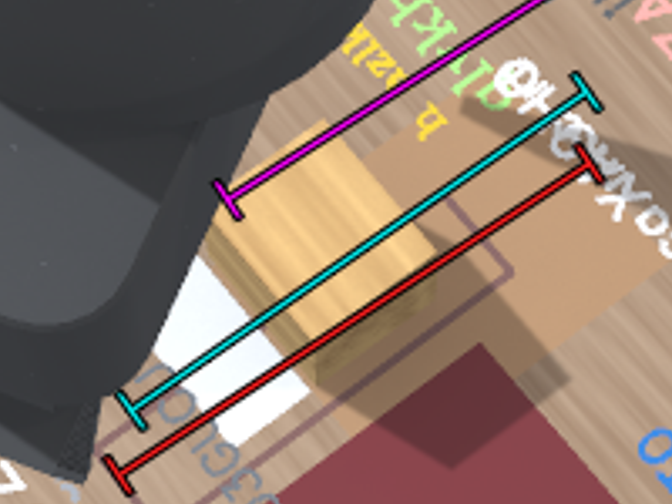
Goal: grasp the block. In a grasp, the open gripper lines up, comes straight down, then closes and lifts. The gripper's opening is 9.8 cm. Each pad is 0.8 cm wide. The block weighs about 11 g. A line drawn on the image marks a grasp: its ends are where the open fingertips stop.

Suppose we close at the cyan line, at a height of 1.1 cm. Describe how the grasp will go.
It's held firmly, and lifts cleanly.
